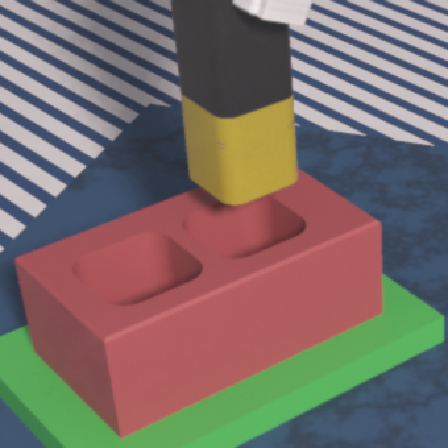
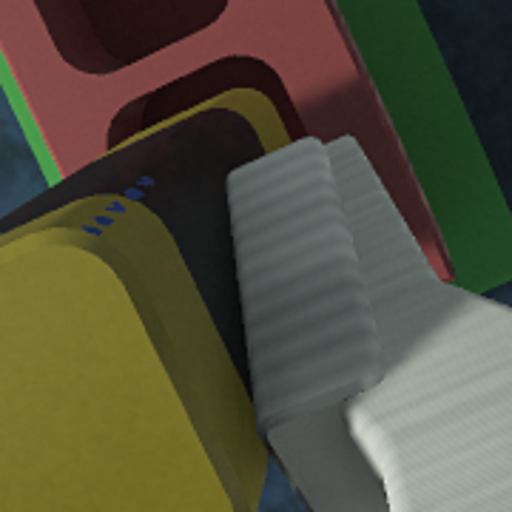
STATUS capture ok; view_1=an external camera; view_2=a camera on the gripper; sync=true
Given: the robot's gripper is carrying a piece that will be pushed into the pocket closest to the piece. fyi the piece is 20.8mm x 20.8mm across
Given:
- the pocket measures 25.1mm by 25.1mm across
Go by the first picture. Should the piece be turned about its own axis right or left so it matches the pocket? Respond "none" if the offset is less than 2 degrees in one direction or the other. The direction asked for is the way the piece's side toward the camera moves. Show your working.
Across its leading end, its midline runs from [209, 191] to [277, 165]
Matched to the pocket, that would run from [209, 191] to [277, 165]
So it's rolled about 0°
So: none
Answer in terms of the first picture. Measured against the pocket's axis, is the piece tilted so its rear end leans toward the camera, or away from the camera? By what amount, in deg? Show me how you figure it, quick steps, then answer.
Leading end at [243, 178]
30 mm back along its center line: [234, 63]
If it were straight, that would be at [233, 63]
The difference has a component of 0.5 px toward the camera
At about 1.94 px/mm, that's 0.5 / 1.94 = 0.3 mm
Its rear end leans asin(0.3 / 30) = 1° that way, so its leading end points away from the camera
So: toward, 1 degree
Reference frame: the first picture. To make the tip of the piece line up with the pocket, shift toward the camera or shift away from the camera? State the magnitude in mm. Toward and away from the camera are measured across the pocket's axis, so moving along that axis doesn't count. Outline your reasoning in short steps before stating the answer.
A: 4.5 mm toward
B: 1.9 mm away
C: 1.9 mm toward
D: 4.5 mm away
Leading end at [243, 178], pocket at [244, 224]
Gap along the axis ≈ 11.5 mm
Pushed straight in, it lands at [247, 219]
Its miss has a component of 4.2 px away from the camera
Scale that way ≈ 2.18 px/mm
Offset = 4.2 / 2.18 = 1.9 mm
So: C
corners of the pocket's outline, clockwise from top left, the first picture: [171, 220], [257, 186], [316, 227], [229, 264]
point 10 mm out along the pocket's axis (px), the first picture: [240, 188]
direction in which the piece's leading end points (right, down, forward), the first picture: [-0.01, 0.80, 0.59]
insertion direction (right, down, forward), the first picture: [0.00, 0.81, 0.59]
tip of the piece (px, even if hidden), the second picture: [219, 190]
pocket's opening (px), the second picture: [216, 167]
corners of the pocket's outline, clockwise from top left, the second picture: [90, 120], [262, 38], [344, 214], [172, 290]
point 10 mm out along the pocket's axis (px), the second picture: [206, 179]
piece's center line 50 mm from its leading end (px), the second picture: [133, 304]
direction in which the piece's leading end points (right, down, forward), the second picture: [0.20, -0.14, 0.97]
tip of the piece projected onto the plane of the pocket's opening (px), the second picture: [230, 175]
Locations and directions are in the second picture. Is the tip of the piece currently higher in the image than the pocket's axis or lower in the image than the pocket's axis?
lower
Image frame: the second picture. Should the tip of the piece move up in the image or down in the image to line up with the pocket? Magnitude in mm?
up, 1.0 mm
